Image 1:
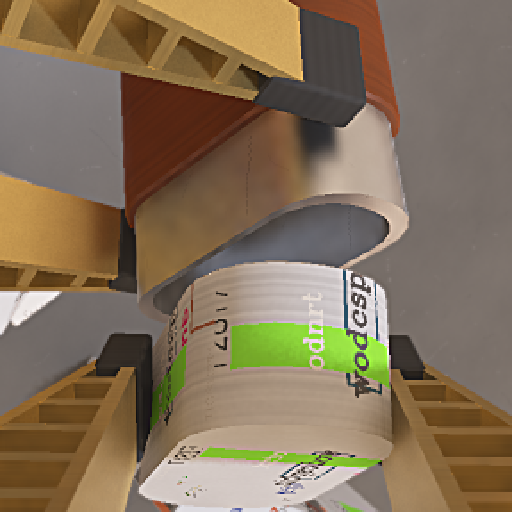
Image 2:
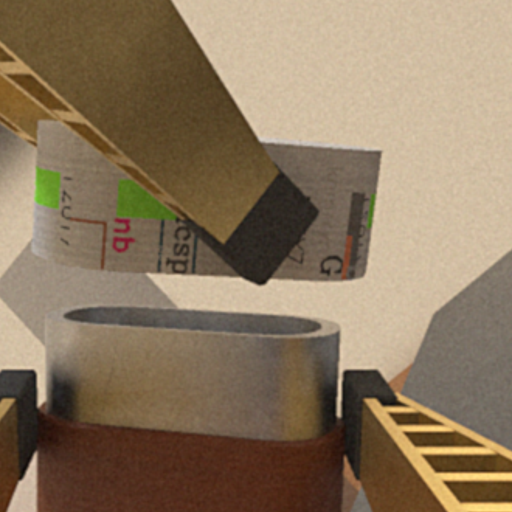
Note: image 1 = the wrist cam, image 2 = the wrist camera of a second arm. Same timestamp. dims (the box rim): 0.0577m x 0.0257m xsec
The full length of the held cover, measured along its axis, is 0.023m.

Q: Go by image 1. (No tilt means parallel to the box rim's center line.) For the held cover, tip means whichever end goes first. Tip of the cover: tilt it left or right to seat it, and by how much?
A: Left by 6°
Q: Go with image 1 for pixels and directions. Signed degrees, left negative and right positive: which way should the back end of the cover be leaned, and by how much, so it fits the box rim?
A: +6°
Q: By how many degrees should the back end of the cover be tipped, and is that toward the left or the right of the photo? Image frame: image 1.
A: 6°, toward the right.
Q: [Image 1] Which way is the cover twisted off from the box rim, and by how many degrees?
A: Counterclockwise, 25°
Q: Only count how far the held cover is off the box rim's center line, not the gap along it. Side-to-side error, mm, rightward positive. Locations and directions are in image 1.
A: -2.9 mm
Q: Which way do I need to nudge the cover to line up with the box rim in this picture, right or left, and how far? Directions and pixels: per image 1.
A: Right, 2.9 mm
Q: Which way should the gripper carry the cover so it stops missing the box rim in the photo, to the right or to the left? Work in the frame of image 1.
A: It should carry it to the right.
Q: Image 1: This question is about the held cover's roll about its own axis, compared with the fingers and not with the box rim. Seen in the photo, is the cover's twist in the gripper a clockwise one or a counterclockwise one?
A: It's a clockwise twist.
